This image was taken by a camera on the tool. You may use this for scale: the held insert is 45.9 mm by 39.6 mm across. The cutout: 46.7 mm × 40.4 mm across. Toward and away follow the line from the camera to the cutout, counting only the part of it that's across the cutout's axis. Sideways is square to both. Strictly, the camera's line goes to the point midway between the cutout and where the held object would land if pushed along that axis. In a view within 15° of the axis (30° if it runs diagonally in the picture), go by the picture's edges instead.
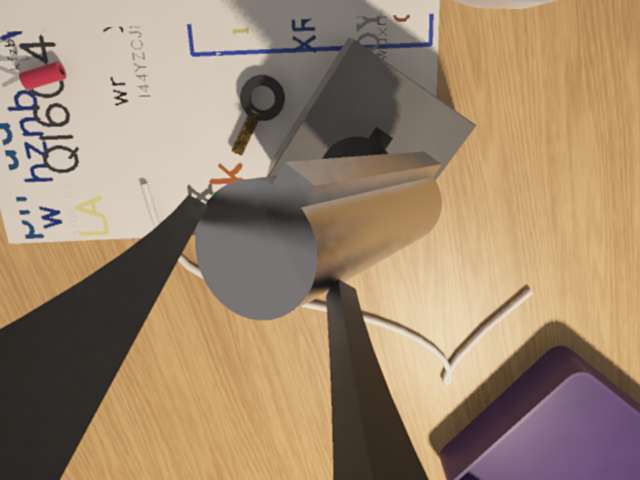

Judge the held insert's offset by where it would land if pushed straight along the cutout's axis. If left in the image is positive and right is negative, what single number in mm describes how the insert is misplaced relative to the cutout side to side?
-15 mm
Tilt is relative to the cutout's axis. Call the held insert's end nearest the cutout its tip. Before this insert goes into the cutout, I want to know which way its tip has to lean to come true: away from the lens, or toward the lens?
Toward the lens
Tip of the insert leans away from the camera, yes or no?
Yes
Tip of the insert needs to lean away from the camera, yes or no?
No
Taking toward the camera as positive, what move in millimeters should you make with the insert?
13 mm
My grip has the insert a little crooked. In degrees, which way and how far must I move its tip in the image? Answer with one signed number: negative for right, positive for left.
20°
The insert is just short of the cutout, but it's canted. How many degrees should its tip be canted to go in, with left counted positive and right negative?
+20°
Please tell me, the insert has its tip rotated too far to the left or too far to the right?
Too far to the right.
